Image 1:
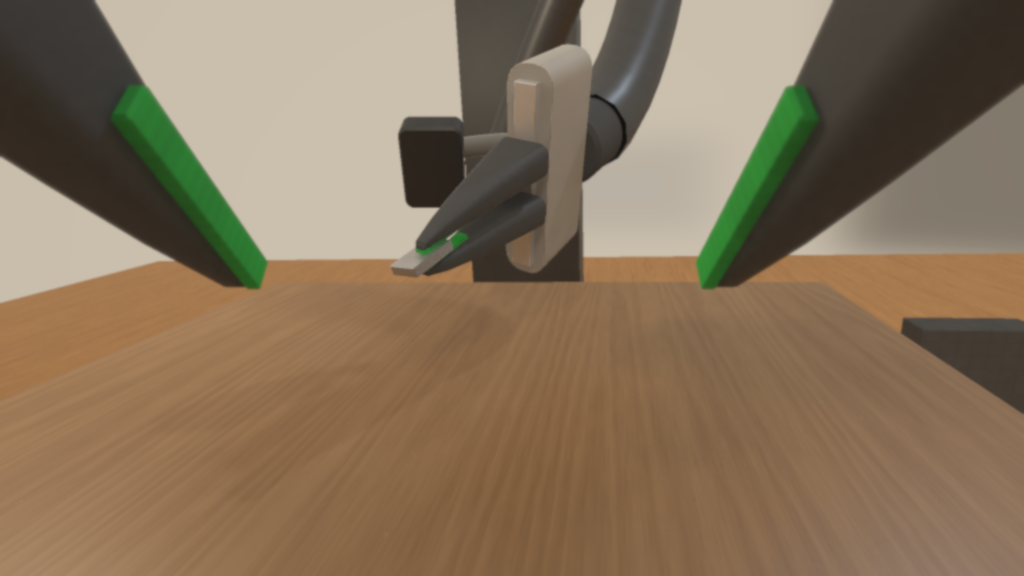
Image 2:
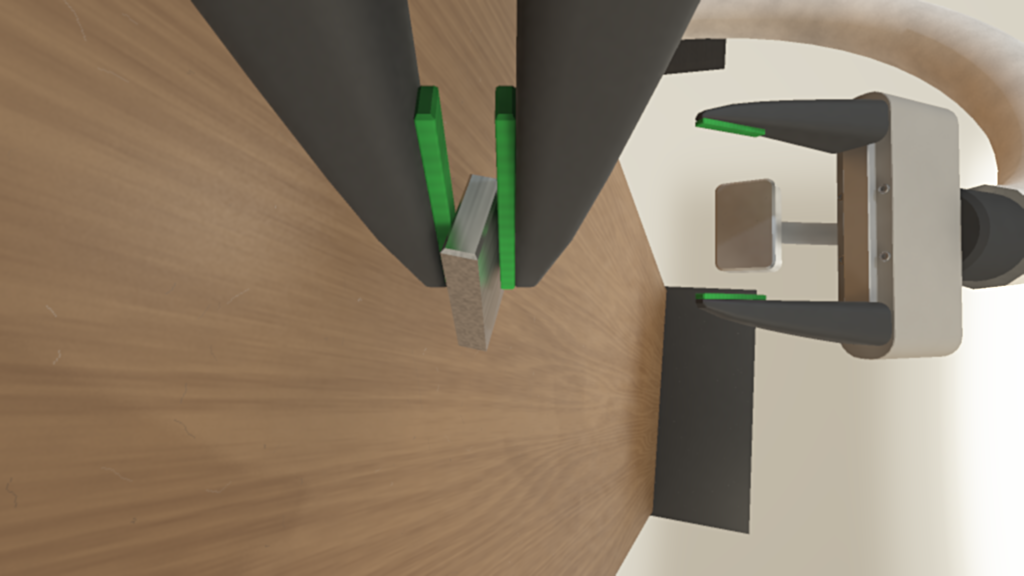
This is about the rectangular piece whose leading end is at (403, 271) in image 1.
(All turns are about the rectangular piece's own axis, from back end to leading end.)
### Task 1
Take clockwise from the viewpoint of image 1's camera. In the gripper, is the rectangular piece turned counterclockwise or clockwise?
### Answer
counterclockwise
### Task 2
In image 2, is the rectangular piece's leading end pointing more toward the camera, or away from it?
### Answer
away
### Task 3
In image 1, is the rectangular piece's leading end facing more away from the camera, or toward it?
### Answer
toward
